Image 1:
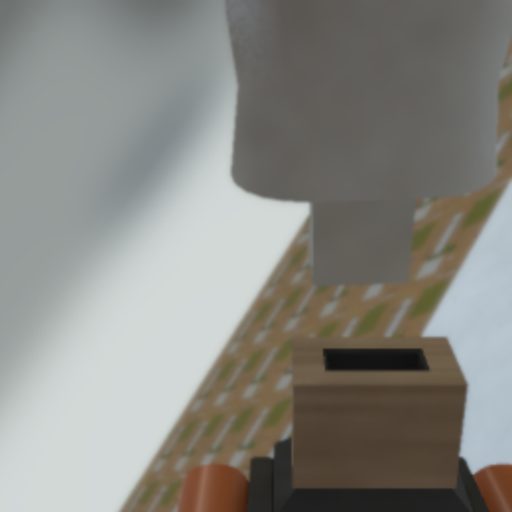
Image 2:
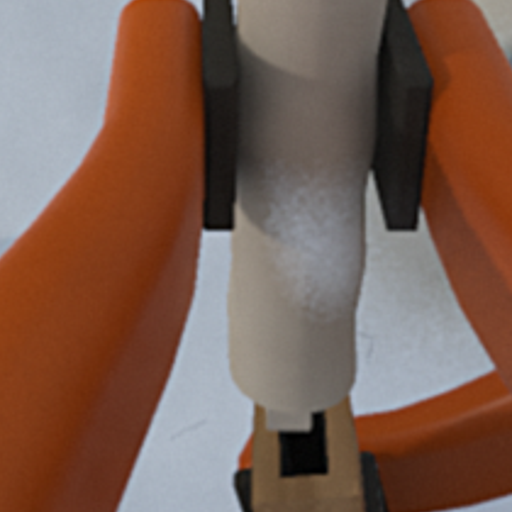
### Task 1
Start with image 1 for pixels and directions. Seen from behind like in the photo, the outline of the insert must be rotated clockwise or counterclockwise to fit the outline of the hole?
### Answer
clockwise
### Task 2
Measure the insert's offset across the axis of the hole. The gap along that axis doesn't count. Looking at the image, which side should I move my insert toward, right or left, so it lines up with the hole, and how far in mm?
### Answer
Right, 1.7 mm
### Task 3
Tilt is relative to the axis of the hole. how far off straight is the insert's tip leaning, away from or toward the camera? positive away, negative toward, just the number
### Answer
+10°
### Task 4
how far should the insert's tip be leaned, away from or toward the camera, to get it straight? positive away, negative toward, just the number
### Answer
-10°
